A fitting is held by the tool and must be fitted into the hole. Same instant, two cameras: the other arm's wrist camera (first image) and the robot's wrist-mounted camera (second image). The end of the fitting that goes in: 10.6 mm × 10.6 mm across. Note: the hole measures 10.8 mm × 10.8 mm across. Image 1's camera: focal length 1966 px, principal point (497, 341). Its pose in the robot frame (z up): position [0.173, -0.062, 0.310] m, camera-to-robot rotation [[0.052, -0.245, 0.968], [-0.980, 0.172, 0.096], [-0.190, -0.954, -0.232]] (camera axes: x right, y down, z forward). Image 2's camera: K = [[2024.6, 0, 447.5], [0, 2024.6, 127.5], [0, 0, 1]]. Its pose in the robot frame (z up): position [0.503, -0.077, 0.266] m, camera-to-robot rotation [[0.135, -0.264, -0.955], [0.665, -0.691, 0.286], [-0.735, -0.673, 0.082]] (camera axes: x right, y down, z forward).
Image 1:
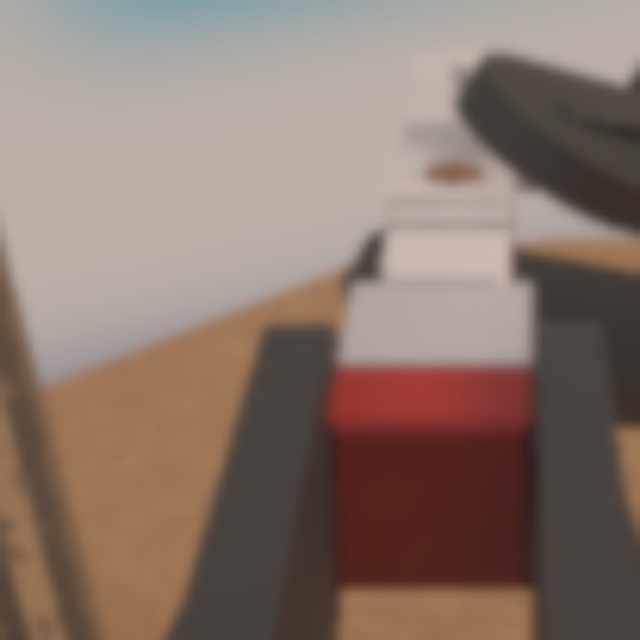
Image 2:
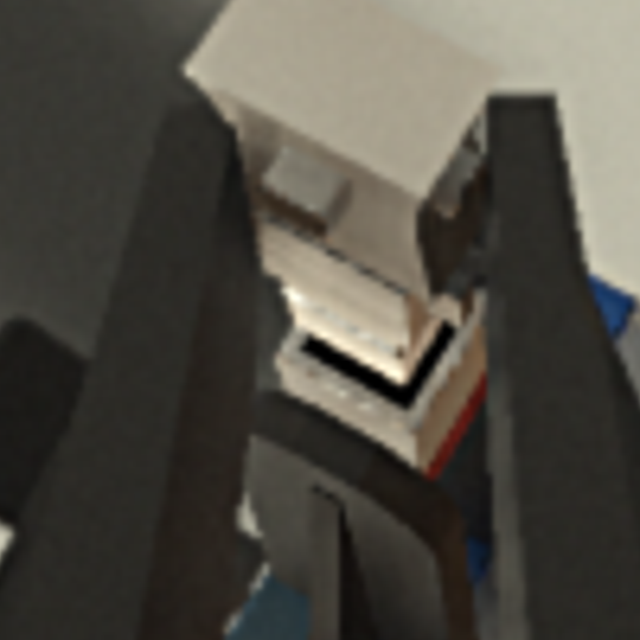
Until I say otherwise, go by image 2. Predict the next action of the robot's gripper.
It's lined up and straight, so push it straight in.
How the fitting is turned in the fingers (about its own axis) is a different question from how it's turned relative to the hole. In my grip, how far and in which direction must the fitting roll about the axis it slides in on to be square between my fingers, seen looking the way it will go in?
31° counterclockwise
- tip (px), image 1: (445, 329)
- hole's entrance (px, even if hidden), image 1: (443, 359)
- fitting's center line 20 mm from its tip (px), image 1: (453, 236)
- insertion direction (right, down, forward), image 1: [-0.01, 0.44, -0.90]
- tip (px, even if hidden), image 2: (383, 307)
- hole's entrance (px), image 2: (386, 328)
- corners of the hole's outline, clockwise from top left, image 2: (365, 248), (470, 306), (407, 410), (301, 349)
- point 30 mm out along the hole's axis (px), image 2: (366, 202)
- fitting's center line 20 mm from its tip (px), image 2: (369, 224)
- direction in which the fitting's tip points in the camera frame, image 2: [0.02, 0.39, 0.92]
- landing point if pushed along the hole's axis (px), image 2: (386, 327)
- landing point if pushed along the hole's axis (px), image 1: (442, 359)
